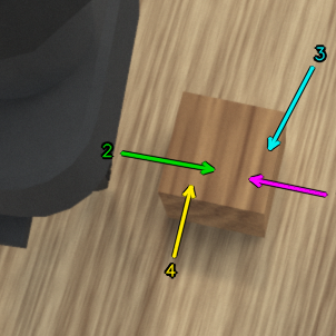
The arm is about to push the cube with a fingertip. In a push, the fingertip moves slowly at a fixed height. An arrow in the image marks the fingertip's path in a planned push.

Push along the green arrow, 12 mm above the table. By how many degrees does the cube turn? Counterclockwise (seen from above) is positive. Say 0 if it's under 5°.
0
